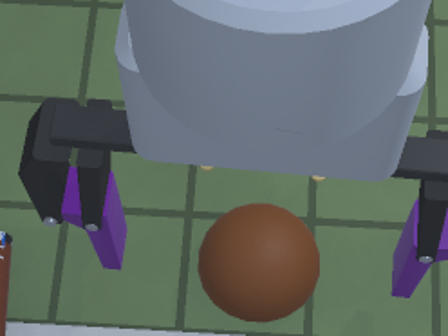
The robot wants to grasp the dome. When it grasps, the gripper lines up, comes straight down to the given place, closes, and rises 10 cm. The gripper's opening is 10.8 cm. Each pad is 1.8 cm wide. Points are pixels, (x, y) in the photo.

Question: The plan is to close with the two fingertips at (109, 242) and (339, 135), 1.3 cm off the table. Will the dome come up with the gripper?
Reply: No
